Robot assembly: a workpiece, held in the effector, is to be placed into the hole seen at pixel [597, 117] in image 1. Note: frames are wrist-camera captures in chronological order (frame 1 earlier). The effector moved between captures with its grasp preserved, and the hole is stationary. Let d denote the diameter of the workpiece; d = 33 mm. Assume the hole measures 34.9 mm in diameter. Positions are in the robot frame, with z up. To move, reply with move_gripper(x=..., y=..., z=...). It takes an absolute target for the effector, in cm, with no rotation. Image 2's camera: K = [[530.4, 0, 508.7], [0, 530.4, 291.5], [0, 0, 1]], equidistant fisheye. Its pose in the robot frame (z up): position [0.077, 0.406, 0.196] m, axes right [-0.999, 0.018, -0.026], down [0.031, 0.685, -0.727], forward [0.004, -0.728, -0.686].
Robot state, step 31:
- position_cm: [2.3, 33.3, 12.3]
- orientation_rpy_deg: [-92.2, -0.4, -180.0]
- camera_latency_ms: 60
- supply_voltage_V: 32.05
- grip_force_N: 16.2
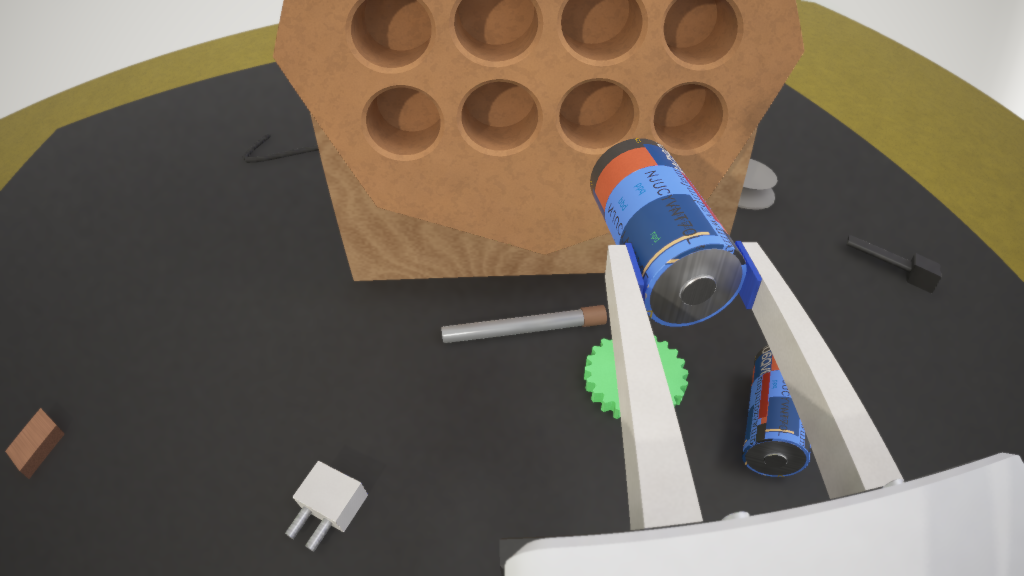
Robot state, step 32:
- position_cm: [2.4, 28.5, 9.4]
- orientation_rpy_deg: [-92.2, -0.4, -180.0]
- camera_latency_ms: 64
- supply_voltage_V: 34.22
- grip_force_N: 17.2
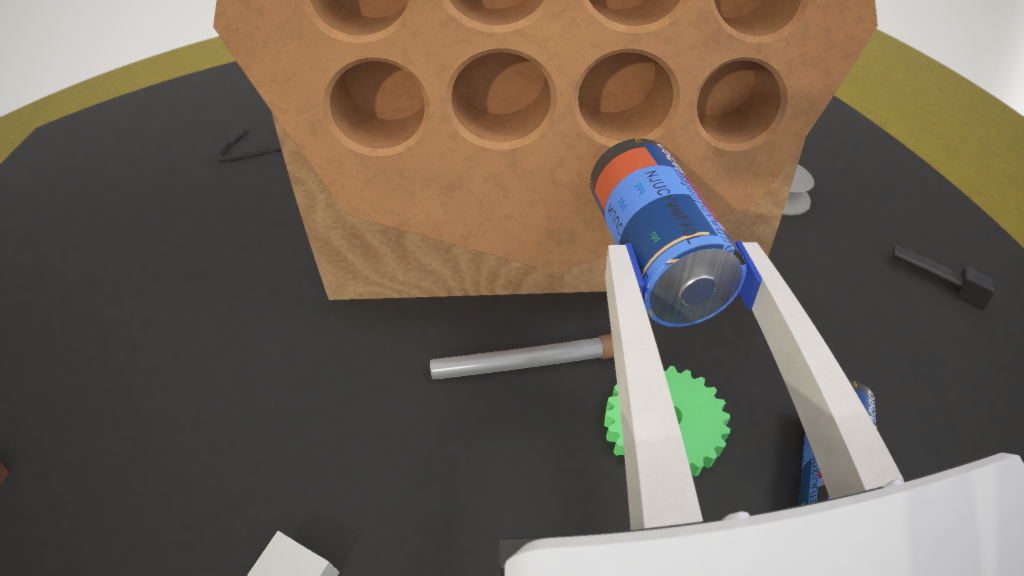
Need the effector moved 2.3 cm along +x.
move_gripper(x=4.7, y=28.5, z=9.4)
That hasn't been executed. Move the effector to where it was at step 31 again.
move_gripper(x=2.3, y=33.3, z=12.3)
